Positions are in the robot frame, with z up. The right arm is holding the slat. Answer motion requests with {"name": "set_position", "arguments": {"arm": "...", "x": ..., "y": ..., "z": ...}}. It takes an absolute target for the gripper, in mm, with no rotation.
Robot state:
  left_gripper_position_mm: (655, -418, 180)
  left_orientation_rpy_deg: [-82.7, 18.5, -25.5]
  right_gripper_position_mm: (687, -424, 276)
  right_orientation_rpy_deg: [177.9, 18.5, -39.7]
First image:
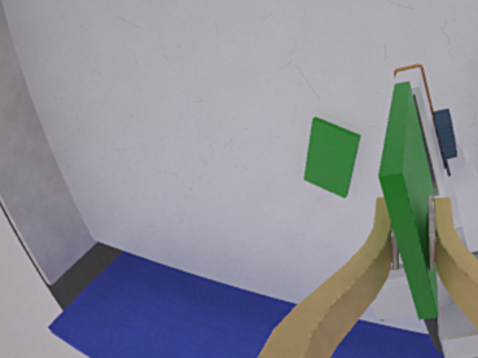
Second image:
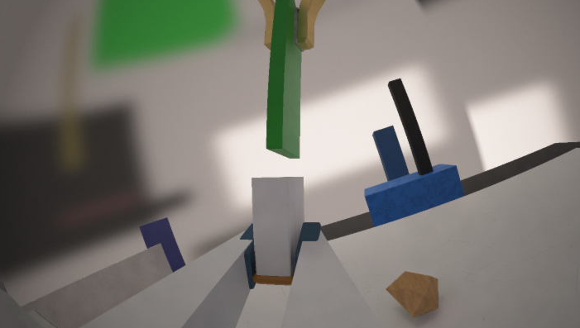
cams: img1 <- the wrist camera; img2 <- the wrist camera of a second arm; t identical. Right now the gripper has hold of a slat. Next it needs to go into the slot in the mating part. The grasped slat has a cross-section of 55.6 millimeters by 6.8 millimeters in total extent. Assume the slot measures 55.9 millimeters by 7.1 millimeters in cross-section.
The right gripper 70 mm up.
{"name": "set_position", "arguments": {"arm": "right", "x": 687, "y": -424, "z": 346}}
